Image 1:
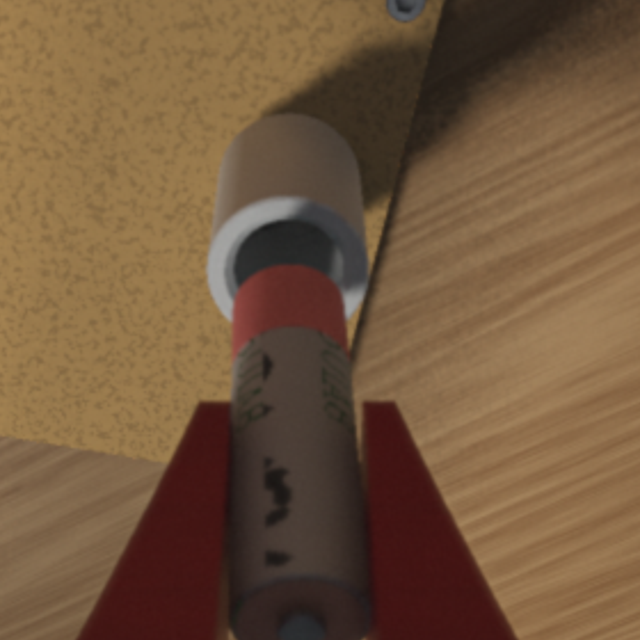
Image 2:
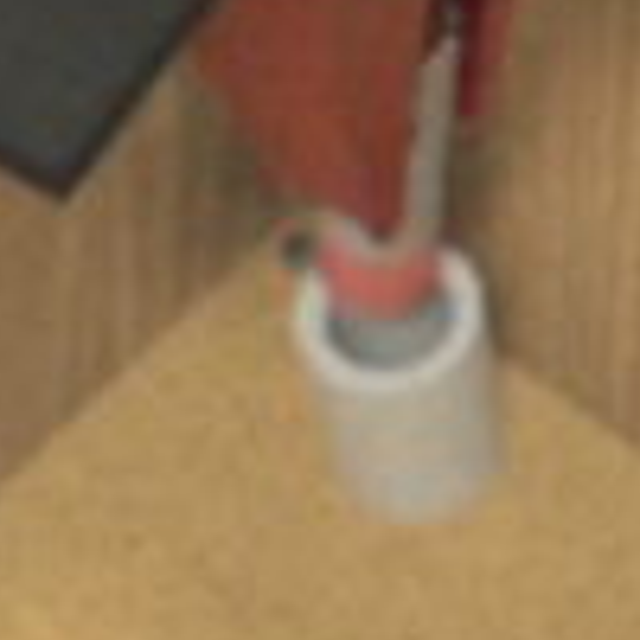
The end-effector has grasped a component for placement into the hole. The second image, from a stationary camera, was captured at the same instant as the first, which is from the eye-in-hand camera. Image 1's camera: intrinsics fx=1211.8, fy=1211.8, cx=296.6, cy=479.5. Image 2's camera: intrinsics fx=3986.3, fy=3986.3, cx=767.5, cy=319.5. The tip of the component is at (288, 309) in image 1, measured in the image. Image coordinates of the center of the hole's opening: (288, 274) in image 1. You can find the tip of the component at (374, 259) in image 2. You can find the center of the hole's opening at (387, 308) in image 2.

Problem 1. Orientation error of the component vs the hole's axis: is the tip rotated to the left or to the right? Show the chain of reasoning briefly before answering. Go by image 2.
Tip at (374, 259)
10 mm back along its center line: (377, 214)
If it were straight, that would be at (363, 210)
The difference has a component of 12.5 px to the right
At about 9.0 px/mm, that's 12.5 / 9.0 = 1.4 mm
Its tail end leans asin(1.4 / 10) = 8° that way, so its tip points to the left
Answer: Left

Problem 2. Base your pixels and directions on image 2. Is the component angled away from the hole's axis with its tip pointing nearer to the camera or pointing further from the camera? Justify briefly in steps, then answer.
Tip at (374, 259)
10 mm back along its center line: (377, 214)
If it were straight, that would be at (363, 210)
The difference has a component of 6.7 px nearer to the camera
At about 7.4 px/mm, that's 6.7 / 7.4 = 0.9 mm
Its tail end leans asin(0.9 / 10) = 5° that way, so its tip points further from the camera
Answer: Further

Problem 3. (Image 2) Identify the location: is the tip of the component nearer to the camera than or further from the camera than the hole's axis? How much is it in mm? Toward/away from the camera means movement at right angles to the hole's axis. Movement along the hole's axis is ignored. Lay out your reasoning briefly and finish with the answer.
Image 2: tip at (374, 259), hole at (387, 308)
Image 1: tip at (288, 309), hole at (288, 274)
Let g be the gap along the axis, d the offset away from image 2's camera, and s the offset to the right in image 2
s ≈ -0.1 mm
In image 2 it looks 5.8 mm out along the axis: 0.55 g + 0.84 d = 5.8
In image 1 it looks 4.4 mm out along the axis: 0.45 g - 0.61 d + 0.65 s = 4.4
Solving: g = 10.2 mm, d = 0.2 mm
Answer: Further, 0.2 mm
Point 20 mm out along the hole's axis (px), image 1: (287, 349)
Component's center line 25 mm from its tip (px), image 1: (294, 446)
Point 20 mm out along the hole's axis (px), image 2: (365, 213)
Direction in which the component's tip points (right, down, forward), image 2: [-0.11, 0.48, 0.87]
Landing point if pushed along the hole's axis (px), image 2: (386, 306)
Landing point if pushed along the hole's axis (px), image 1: (289, 272)
